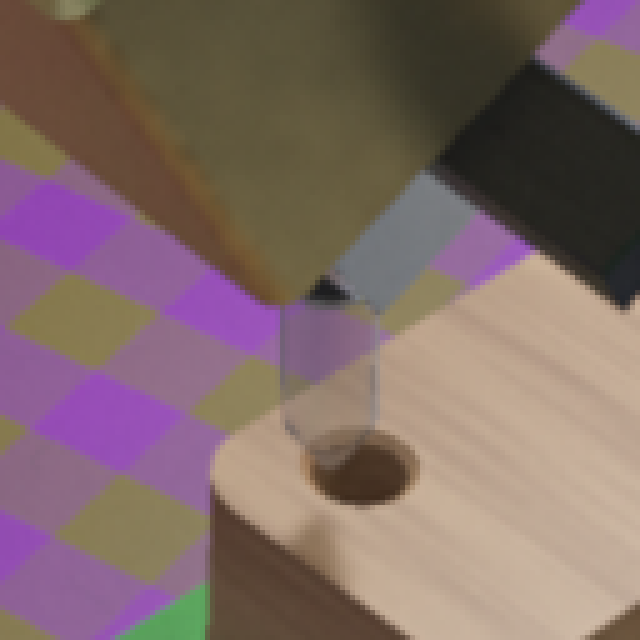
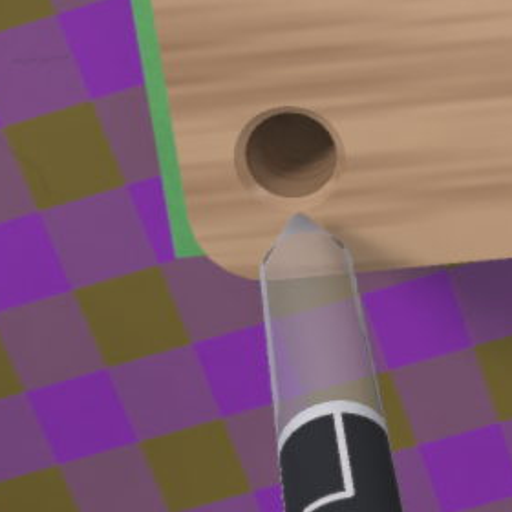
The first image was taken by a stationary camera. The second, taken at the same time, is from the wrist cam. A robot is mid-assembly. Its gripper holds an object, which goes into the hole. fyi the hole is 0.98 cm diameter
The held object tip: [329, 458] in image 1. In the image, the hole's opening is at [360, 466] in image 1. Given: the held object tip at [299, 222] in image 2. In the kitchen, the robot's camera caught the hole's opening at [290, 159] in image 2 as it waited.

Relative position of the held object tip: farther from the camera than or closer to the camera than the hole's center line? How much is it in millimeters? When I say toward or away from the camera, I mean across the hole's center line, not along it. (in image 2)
4.6 mm farther
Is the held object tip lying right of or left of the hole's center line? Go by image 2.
right
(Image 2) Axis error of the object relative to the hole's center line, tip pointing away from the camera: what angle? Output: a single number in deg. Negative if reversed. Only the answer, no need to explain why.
-8
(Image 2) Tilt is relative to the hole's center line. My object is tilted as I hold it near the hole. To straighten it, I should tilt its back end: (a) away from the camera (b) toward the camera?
b
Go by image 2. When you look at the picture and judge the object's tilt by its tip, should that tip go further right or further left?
The tip should go further right.
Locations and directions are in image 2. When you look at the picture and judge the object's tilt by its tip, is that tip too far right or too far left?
The tip is too far left.
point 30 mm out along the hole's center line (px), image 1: [374, 229]
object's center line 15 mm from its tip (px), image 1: [329, 373]
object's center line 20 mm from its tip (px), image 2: [318, 348]
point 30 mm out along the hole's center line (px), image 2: [249, 287]
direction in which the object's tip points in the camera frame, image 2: [-0.20, -0.46, 0.86]
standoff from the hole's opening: 4.6 mm
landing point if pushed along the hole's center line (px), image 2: [303, 204]
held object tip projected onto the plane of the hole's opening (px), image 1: [327, 494]
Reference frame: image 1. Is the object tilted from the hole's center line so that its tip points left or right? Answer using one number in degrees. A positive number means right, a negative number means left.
1
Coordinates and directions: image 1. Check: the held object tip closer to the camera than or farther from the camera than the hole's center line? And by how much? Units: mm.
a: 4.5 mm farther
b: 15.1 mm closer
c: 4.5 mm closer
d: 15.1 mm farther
c
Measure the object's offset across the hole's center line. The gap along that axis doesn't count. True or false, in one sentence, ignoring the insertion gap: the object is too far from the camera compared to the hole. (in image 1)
False, it is not too far from the camera.
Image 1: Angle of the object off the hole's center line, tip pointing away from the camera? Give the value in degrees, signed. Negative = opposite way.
16
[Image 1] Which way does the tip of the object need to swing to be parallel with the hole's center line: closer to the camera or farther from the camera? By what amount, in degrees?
16° closer
